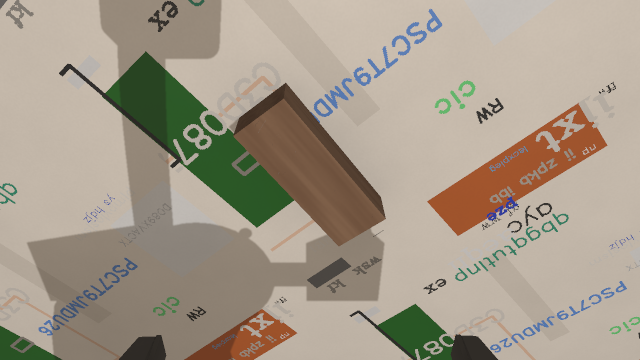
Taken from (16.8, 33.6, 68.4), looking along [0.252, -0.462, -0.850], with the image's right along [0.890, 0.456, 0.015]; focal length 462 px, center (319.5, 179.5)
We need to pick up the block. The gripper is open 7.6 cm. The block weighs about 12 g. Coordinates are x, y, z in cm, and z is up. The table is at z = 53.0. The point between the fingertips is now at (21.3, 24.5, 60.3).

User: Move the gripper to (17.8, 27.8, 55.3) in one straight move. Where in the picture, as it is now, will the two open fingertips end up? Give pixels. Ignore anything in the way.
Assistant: (130, 110) and (380, 112)

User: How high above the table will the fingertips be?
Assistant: 2.3 cm

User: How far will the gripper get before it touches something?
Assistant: All the way
